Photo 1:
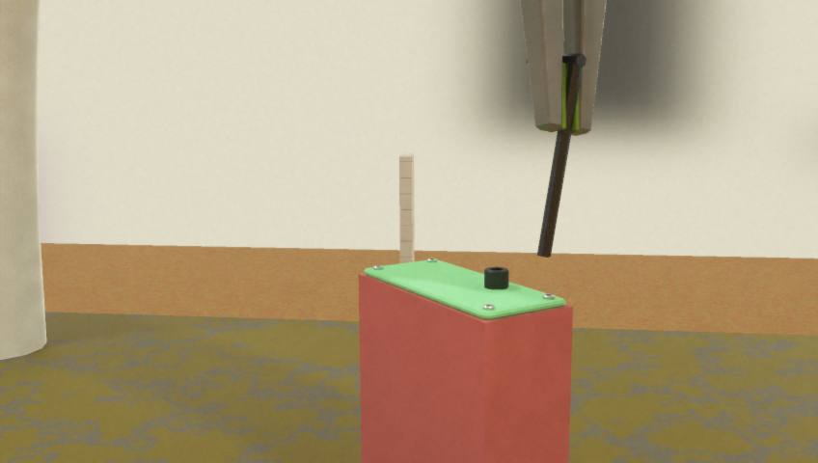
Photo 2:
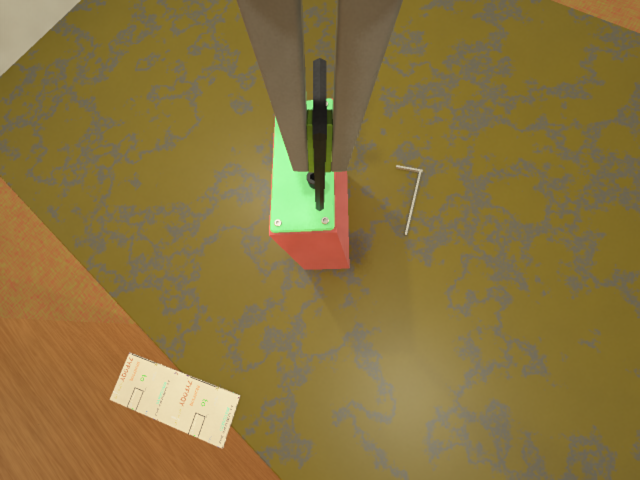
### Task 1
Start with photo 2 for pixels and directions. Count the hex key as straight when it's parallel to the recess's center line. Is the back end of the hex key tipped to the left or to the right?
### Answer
right
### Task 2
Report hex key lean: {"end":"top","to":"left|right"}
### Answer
{"end":"top","to":"right"}
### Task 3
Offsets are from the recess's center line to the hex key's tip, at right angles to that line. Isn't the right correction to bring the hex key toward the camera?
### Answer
No
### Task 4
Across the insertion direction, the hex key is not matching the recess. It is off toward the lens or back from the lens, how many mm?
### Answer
Toward the lens, 24 mm.
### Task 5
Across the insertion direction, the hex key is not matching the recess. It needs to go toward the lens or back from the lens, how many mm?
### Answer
Back from the lens, 24 mm.
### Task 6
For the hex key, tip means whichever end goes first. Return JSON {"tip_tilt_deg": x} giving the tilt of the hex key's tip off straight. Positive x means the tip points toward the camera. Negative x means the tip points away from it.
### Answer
{"tip_tilt_deg": -5}
